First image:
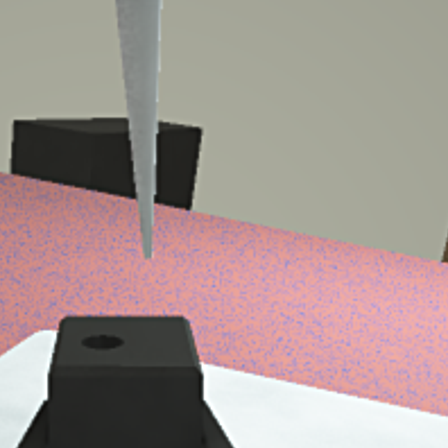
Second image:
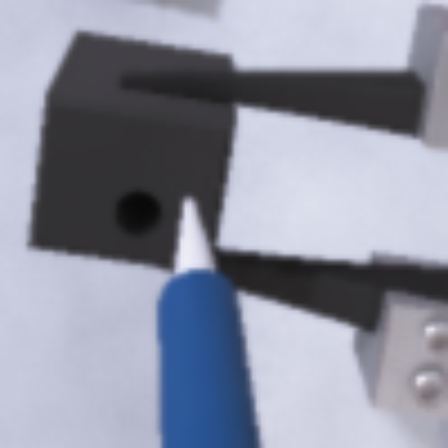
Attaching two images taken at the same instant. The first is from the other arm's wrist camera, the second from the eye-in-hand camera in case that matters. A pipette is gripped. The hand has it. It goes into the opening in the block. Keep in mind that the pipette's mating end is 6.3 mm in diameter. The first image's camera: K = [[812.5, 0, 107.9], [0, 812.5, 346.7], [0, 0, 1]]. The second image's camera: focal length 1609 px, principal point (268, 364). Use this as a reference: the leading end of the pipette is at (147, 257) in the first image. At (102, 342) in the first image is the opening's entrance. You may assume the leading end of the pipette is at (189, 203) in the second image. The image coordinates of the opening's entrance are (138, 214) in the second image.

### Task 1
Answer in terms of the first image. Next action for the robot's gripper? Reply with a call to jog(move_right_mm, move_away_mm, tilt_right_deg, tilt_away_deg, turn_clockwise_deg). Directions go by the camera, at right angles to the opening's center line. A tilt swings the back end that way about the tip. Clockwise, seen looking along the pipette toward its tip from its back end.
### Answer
jog(-6.9, 6.7, 3, 3, 0)
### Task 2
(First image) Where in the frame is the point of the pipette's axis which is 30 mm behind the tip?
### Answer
(139, 40)
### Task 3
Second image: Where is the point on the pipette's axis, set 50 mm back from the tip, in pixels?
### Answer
(202, 351)
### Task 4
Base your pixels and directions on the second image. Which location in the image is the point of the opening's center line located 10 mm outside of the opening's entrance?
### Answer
(135, 233)
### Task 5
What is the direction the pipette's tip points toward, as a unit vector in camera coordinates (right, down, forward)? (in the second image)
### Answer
[-0.07, -0.41, 0.91]
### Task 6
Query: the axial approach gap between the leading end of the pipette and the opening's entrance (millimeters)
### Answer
15 mm
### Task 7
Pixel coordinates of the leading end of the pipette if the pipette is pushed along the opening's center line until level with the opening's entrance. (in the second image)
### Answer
(191, 175)
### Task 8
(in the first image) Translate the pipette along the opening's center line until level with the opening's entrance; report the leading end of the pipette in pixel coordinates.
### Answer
(146, 356)
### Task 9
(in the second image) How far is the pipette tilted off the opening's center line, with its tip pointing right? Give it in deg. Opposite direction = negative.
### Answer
-2
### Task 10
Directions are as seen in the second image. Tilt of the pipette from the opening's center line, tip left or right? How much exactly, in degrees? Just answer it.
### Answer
Left, 2°
